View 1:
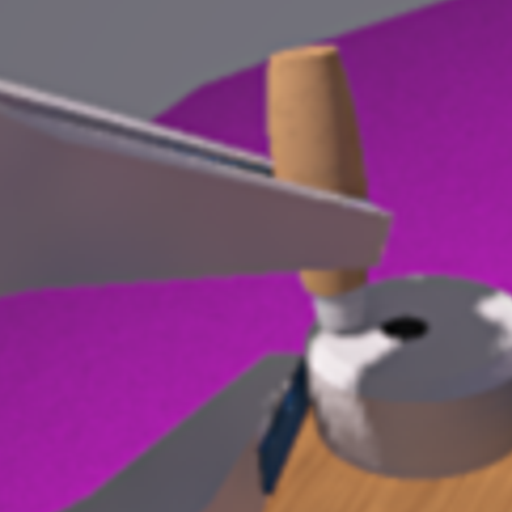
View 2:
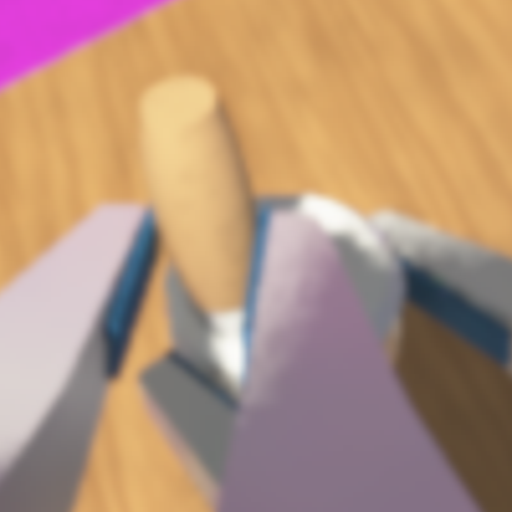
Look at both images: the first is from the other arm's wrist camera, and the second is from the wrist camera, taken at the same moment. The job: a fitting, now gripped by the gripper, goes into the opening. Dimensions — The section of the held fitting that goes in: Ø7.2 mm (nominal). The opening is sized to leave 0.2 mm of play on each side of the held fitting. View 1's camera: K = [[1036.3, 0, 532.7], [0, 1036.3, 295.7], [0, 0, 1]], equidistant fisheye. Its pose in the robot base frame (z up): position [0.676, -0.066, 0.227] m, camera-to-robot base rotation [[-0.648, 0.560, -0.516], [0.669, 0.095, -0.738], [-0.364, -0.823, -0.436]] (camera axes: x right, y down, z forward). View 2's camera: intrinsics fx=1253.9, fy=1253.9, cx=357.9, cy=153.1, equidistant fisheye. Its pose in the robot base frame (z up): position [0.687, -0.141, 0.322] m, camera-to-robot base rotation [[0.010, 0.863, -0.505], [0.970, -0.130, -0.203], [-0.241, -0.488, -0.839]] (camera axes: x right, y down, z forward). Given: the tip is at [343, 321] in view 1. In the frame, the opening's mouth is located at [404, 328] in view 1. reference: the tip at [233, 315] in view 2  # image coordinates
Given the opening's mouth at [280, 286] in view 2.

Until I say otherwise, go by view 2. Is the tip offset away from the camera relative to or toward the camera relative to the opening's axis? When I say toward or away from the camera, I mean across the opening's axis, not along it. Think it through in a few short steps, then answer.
View 2: tip at [233, 315], opening at [280, 286]
View 1: tip at [343, 321], opening at [404, 328]
Let g be the gap along the axis, d the offset away from view 2's camera, and s the offset to the right in view 2
s ≈ -6.8 mm
In view 2 it looks -4.1 mm out along the axis: 0.63 g + 0.78 d + 0.02 s = -4.1
In view 1 it looks -9.1 mm across the axis (right is positive): 0.73 d + 0.68 s = -9.1
Solving: g = 1.3 mm, d = -6.1 mm
Answer: Toward

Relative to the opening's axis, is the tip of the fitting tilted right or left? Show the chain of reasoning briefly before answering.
Tip at [233, 315]
30 mm back along its center line: [193, 164]
If it were straight, that would be at [227, 166]
The difference has a component of 33.8 px left
At about 8.09 px/mm, that's 33.8 / 8.09 = 4.2 mm
Its tail end leans asin(4.2 / 30) = 8° that way, so its tip points right
Answer: Right

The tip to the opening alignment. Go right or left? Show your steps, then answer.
Tip at [233, 315], opening at [280, 286]
Gap along the axis ≈ 1.3 mm
Pushed straight in, it lands at [233, 320]
Its miss has a component of 47.2 px left
Scale that way ≈ 6.98 px/mm
Offset = 47.2 / 6.98 = 6.8 mm
Answer: Right
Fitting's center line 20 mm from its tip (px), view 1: [323, 192]
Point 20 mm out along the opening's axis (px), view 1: [398, 205]
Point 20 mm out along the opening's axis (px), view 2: [280, 192]
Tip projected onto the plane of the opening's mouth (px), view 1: [344, 329]

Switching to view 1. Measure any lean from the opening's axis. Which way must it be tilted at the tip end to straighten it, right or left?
left

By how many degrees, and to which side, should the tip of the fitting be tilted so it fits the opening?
4° to the left

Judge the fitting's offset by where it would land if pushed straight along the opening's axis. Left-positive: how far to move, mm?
-9.0 mm

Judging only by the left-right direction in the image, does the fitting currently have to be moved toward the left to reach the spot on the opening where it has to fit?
No
